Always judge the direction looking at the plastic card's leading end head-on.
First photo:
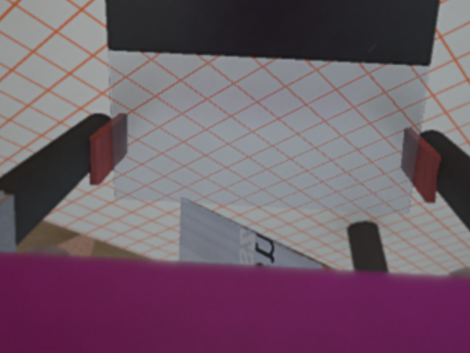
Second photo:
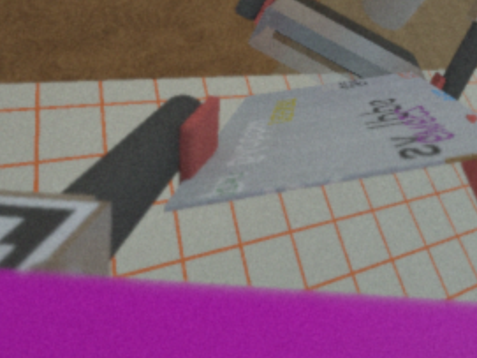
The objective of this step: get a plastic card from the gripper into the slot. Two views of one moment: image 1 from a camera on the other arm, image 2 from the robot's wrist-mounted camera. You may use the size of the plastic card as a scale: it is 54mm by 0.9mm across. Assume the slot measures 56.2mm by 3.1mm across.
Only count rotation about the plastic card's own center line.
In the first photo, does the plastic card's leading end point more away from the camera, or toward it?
Toward

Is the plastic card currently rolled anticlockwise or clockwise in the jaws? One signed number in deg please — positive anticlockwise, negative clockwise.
-12
